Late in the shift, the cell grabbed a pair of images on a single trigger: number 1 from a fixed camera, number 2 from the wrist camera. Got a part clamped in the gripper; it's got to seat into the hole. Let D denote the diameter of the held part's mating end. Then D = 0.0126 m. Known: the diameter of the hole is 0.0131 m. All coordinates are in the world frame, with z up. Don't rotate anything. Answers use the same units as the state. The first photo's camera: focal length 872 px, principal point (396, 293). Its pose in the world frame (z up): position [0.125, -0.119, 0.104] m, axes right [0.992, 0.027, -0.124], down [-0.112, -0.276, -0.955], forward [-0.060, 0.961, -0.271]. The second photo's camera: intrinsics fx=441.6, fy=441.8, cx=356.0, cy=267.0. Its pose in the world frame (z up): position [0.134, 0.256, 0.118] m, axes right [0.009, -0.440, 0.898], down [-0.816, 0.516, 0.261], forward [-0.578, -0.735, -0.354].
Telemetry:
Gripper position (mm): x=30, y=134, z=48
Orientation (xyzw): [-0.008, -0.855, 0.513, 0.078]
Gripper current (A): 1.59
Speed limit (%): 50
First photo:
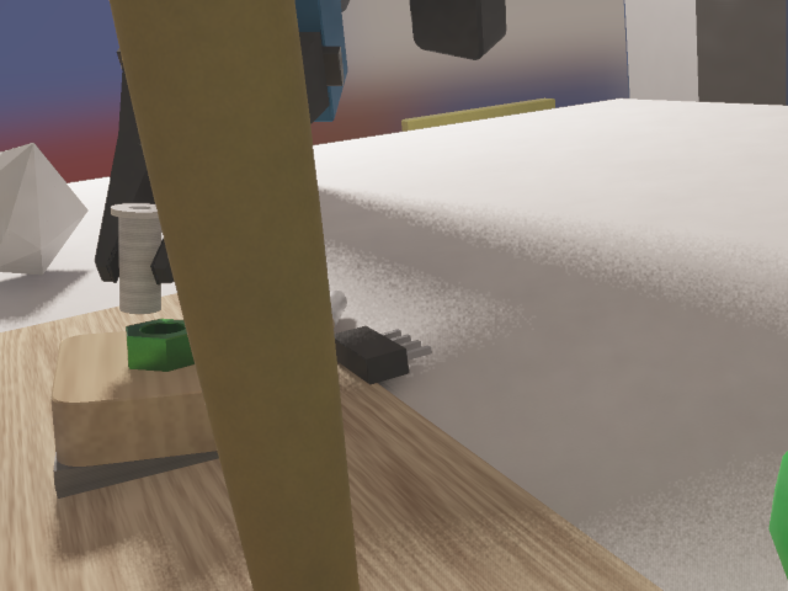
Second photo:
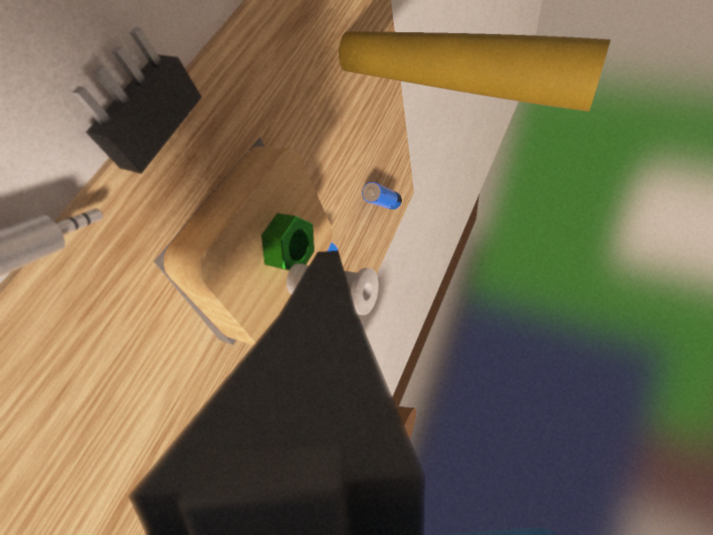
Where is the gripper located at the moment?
x=30, y=134, z=48
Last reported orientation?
[-0.008, -0.855, 0.513, 0.078]
